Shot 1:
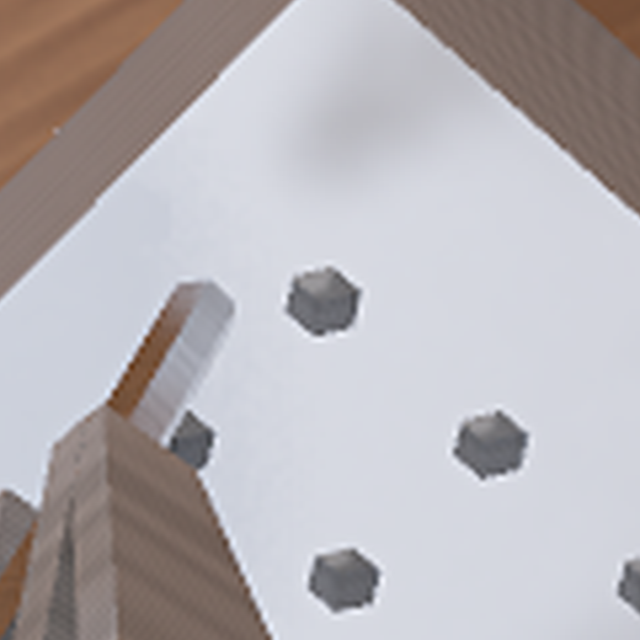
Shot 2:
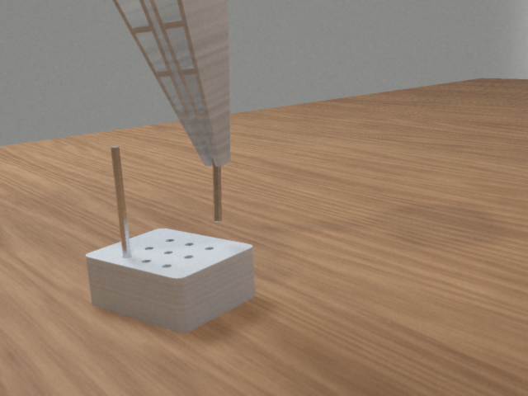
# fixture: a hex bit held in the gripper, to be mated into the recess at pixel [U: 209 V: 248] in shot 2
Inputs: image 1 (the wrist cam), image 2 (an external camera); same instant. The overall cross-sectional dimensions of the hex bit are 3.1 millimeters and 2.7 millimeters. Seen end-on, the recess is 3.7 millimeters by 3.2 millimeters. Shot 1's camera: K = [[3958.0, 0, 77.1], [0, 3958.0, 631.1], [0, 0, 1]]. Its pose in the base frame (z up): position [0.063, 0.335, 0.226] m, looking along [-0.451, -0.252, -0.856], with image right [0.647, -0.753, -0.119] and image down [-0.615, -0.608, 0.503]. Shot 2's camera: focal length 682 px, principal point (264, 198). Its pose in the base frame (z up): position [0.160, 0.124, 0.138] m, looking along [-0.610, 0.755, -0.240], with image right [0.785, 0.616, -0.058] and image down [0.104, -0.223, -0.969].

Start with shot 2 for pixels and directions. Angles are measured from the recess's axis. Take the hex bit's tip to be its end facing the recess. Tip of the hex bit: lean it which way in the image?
Right
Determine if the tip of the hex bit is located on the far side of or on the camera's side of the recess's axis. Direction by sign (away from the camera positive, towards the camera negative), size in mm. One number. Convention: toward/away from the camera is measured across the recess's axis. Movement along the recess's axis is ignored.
5
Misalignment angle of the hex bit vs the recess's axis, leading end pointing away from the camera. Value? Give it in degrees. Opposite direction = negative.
-7
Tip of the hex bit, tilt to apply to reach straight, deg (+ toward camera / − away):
-7°
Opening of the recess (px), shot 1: (323, 301)
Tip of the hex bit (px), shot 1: (203, 308)
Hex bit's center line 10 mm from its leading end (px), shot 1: (150, 401)
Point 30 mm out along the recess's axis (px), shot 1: (272, 636)
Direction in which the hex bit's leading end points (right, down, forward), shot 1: [0.25, -0.45, 0.86]
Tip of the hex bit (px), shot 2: (217, 220)
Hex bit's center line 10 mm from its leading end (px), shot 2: (217, 193)
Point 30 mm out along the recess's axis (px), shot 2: (202, 165)
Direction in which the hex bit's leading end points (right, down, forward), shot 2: [0.01, 0.99, 0.11]
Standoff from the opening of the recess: 9 mm
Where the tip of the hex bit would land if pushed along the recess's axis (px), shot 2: (219, 243)
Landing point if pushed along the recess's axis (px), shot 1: (221, 225)
